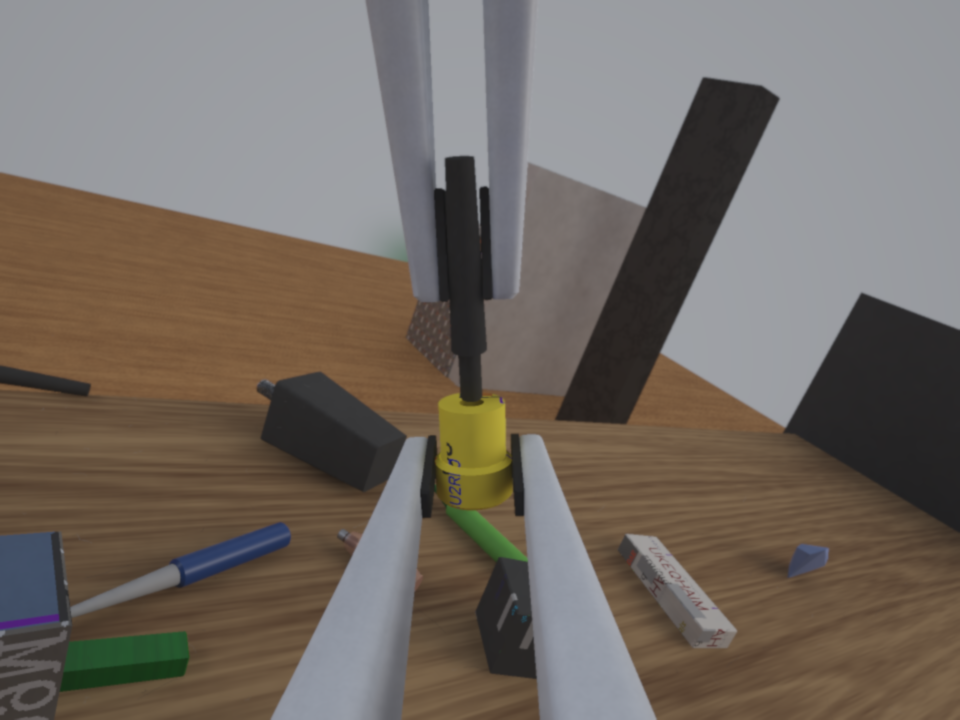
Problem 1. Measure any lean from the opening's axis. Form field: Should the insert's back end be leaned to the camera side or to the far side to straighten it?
The back end should be leaned 9° to the far side.
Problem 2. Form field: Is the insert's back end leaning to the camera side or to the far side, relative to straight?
The back end leans 9° to the camera side.
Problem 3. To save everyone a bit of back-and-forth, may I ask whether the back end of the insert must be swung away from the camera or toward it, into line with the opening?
Away
